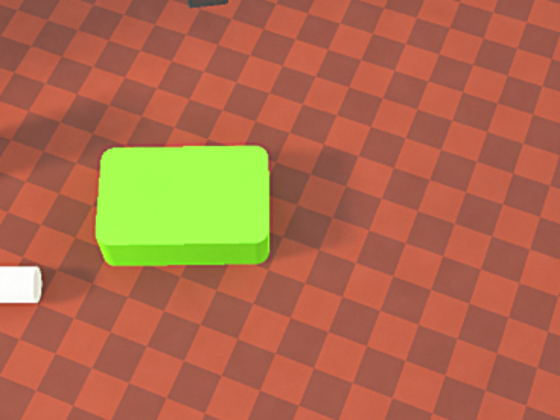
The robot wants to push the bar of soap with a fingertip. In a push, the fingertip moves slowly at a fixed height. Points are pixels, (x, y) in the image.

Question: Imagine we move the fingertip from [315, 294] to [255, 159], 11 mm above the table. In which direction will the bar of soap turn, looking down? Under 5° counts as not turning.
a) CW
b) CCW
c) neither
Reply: b

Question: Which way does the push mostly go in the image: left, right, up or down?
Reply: up
